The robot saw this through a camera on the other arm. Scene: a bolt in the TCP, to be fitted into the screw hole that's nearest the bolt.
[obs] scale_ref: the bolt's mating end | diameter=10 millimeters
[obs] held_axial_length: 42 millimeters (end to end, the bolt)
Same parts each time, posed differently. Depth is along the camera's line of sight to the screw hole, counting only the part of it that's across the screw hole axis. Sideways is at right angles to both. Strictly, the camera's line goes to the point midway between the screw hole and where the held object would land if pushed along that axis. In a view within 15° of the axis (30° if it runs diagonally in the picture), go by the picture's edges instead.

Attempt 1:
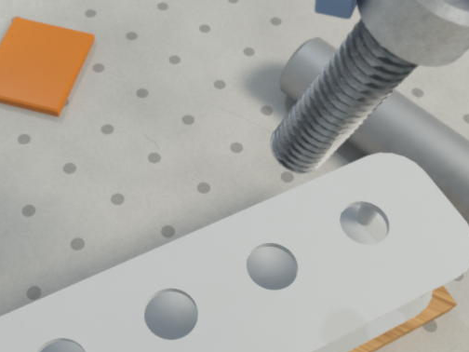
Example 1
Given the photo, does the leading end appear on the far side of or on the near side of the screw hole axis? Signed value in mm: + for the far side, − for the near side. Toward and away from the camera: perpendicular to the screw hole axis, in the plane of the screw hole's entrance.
7.4
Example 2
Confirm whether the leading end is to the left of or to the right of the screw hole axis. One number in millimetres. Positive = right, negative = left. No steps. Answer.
-3.4
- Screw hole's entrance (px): (272,266)

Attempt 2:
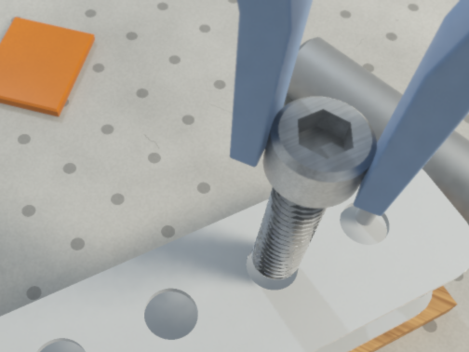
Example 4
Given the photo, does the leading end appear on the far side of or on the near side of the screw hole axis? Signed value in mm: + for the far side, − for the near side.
0.0
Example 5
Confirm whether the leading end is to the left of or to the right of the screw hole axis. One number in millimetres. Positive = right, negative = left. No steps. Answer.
0.0
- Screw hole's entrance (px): (272,266)

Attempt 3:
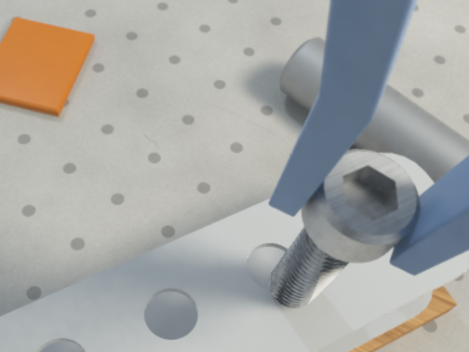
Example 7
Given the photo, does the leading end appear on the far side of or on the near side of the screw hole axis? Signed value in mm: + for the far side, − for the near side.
-2.7
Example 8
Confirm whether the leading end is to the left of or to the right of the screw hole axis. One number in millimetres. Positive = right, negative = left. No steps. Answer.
5.2
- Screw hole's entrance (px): (272,266)

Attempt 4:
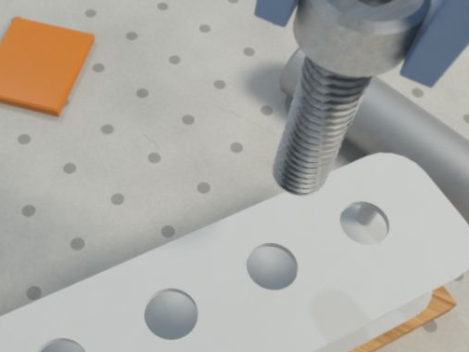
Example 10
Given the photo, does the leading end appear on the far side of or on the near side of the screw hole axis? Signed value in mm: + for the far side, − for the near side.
7.3
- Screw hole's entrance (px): (272,266)

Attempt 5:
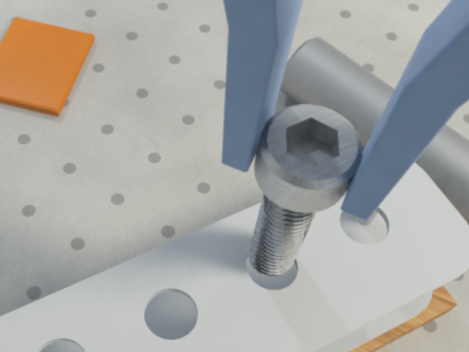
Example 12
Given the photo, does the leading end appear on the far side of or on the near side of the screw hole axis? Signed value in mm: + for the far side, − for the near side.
1.9
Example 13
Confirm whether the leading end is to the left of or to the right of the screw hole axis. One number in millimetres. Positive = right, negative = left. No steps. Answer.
-1.1
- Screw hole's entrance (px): (272,266)
